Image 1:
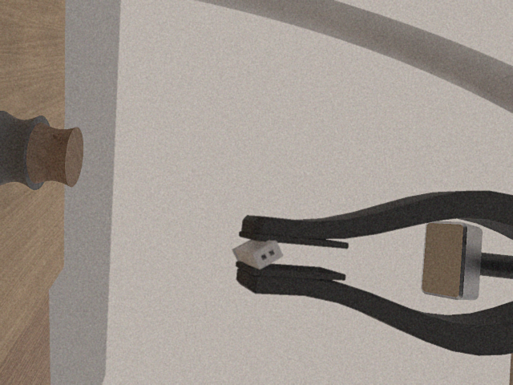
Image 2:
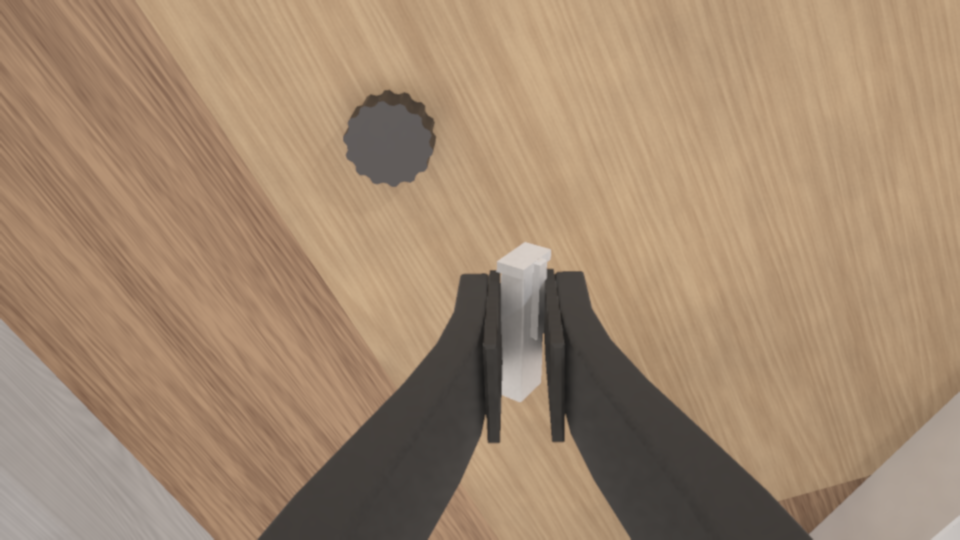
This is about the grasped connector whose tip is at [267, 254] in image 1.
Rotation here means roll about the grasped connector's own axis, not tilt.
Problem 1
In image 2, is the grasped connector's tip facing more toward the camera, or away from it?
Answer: away
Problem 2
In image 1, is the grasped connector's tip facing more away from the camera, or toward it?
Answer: toward
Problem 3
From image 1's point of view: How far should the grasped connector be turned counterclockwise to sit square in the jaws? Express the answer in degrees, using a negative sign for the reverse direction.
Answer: -32.0
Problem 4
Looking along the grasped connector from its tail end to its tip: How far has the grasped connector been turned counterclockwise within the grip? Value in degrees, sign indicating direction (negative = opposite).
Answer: -32.0
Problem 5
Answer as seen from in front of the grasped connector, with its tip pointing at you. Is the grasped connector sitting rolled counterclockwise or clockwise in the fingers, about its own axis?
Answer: counterclockwise
